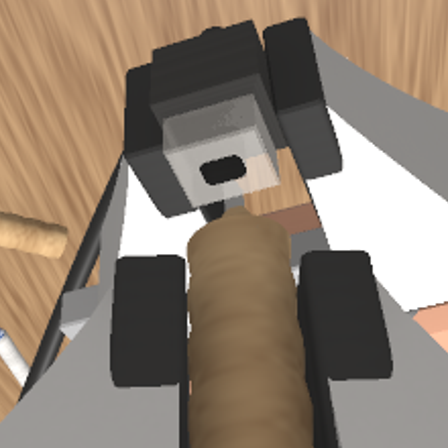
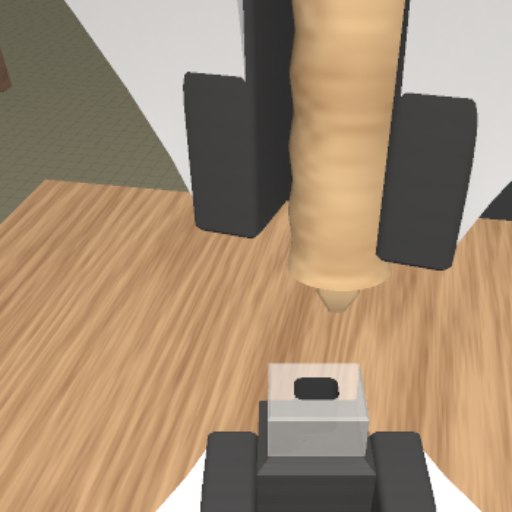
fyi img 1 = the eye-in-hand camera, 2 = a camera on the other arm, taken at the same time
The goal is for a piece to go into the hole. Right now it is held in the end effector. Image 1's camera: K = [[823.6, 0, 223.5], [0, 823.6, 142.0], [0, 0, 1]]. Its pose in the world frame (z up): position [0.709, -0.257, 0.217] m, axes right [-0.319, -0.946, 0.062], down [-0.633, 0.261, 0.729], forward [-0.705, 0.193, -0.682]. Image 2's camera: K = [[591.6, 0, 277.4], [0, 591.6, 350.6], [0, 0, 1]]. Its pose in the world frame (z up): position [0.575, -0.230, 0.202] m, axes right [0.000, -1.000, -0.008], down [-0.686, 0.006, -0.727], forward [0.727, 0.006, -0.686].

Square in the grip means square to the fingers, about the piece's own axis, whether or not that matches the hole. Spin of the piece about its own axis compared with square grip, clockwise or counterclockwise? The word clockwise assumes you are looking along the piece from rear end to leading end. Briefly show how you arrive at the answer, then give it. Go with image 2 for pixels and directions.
Across its leading end, its midline runs from (327, 308) to (344, 308)
Square in the fingers, that would run from (328, 307) to (344, 310)
So it's rolled about 19° counterclockwise
So: counterclockwise

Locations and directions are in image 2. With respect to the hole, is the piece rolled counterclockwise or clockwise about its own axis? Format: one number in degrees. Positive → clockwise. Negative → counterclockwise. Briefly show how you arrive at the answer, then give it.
Across its leading end, its midline runs from (327, 308) to (344, 308)
Matched to the hole, that would run from (327, 308) to (344, 308)
So it's rolled about 0°
So: 0

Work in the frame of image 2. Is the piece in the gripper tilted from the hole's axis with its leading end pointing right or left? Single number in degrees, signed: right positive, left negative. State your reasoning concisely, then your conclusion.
Leading end at (336, 308)
30 mm back along its center line: (354, 42)
If it were straight, that would be at (355, 43)
The difference has a component of 0.7 px left
At about 10.69 px/mm, that's 0.7 / 10.69 = 0.1 mm
Its rear end leans asin(0.1 / 30) = 0° that way
So: 0

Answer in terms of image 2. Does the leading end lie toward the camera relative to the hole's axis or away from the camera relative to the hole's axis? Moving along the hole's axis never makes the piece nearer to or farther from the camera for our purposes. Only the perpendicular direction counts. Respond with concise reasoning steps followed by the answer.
Image 2: leading end at (336, 308), hole at (316, 388)
Image 1: leading end at (236, 211), hole at (223, 170)
Let g be the gap along the axis, d the offset away from image 2's camera, and s the offset to the right in image 2
s ≈ 1.9 mm
In image 2 it looks 10.1 mm out along the axis: 0.75 g + 0.66 d - 0.01 s = 10.1
In image 1 it looks 5.0 mm out along the axis: 0.69 g - 0.71 d - 0.13 s = 5.0
Solving: g = 10.8 mm, d = 3.1 mm
So: away

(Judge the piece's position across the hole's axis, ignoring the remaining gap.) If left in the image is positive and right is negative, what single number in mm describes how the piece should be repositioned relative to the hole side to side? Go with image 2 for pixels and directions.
+1.9 mm

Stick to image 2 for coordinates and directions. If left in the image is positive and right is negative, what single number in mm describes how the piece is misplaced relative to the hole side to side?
-1.9 mm

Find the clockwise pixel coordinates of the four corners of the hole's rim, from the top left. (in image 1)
(196, 164), (238, 153), (249, 175), (208, 187)

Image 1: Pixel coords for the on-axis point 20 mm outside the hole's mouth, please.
(230, 290)

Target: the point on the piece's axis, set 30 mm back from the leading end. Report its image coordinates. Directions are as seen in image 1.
(251, 441)

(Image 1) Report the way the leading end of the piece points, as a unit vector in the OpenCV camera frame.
[-0.04, -0.66, 0.75]

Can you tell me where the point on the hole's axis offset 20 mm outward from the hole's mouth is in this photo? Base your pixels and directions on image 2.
(323, 254)

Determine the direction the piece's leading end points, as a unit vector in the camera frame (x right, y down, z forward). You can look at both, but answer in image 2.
[0.00, 0.79, 0.61]

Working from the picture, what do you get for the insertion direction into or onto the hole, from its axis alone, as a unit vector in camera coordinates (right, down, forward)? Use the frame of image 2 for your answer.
[0.00, 0.79, 0.62]

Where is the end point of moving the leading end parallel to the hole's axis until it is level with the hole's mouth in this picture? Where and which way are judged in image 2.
(331, 374)

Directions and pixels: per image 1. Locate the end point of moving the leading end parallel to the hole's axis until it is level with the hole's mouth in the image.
(231, 151)

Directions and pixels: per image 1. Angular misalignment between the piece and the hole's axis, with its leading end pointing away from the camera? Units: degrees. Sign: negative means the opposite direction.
+1
